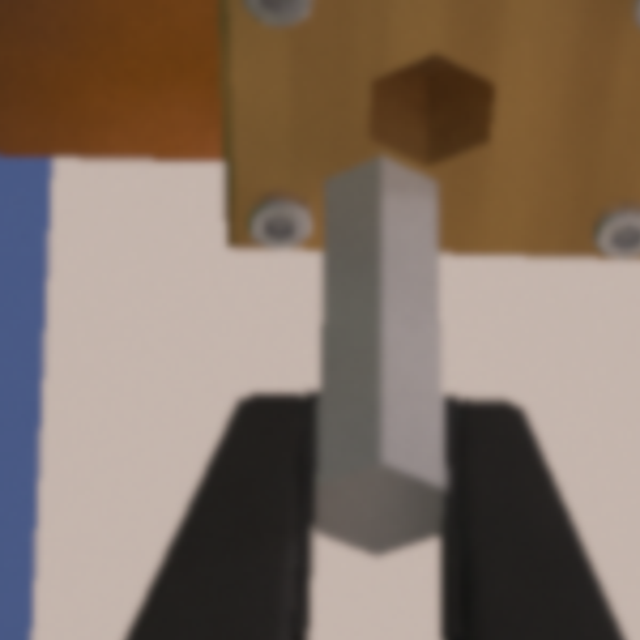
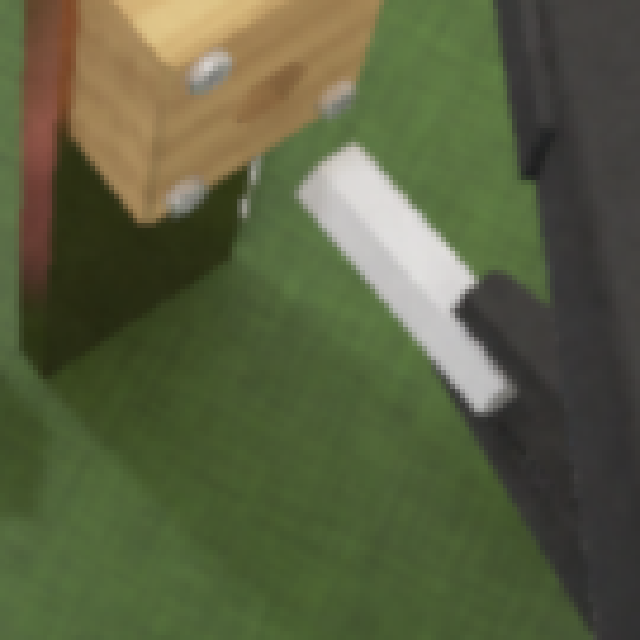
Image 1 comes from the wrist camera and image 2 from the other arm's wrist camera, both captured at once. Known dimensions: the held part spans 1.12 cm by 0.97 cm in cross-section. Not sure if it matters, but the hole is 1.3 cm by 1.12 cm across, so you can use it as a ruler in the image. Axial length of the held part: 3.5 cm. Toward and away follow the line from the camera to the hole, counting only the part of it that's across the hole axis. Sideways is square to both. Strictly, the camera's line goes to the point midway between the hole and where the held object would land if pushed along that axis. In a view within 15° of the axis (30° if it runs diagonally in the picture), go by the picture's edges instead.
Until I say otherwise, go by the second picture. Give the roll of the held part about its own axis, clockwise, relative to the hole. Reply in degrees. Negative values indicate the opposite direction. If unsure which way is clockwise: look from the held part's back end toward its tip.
0

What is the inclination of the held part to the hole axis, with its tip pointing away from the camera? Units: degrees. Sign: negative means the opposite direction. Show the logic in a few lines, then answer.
If it were straight, the held part would be seen about 74° from end-on
It's seen about 74° from end-on
Its back end leans 74 - 74 = 0°
So: 0

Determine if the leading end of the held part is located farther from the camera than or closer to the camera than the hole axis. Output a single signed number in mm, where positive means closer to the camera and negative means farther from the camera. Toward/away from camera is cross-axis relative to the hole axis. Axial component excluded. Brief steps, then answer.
The second picture: tip at (329, 172), hole at (269, 93)
The first picture: tip at (379, 205), hole at (431, 111)
Let g be the gap along the axis, d the offset away from the second picture's camera, and s the offset to the right in the second picture
s ≈ -0.7 mm
In the second picture it looks 12.6 mm out along the axis: 0.95 g + 0.32 d = 12.6
In the first picture it looks -4.6 mm across the axis (right is positive): -0.94 d + 0.33 s = -4.6
Solving: g = 11.7 mm, d = 4.6 mm
So: -4.6

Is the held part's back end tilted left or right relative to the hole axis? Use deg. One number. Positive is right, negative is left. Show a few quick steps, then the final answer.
Tip at (329, 172)
30 mm back along its center line: (484, 354)
If it were straight, that would be at (485, 354)
The difference has a component of 0.0 px left
At about 8.21 px/mm, that's 0.0 / 8.21 = 0.0 mm
Its back end leans asin(0.0 / 30) = 0° that way
So: 0

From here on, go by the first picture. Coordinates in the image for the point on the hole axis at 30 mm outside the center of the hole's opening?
(434, 344)

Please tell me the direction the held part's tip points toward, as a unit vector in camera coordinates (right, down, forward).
[0.03, -0.78, 0.63]

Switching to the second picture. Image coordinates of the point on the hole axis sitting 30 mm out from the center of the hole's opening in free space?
(421, 271)

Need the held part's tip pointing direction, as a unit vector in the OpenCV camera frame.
[-0.56, -0.71, 0.43]

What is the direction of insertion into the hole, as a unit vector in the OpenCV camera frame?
[-0.56, -0.71, 0.42]

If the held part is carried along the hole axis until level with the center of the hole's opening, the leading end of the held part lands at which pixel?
(273, 105)

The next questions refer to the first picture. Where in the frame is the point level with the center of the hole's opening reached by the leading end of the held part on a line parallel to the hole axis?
(380, 121)
